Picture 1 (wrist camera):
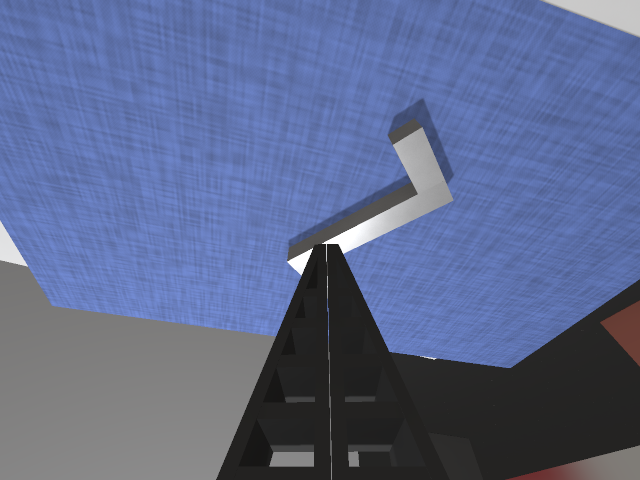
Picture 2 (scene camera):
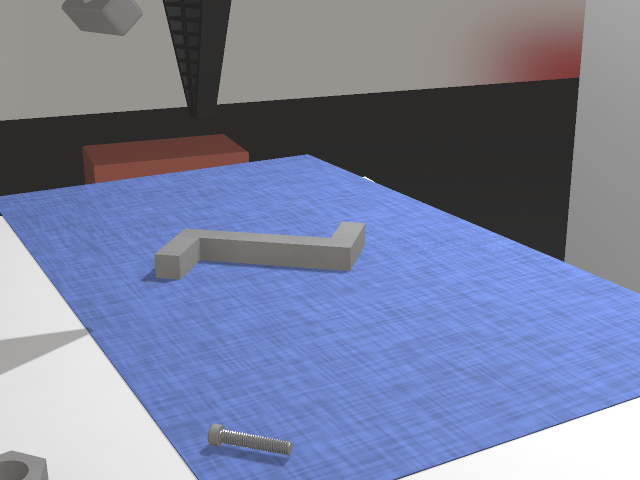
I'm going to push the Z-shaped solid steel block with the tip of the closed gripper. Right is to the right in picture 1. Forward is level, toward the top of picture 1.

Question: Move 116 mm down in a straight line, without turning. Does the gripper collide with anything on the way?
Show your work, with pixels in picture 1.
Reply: Path of the gripper's tip: (326, 262) to (324, 145)
Height above the table: 148 mm to 32 mm
Nothing is in the way.
Answer: No
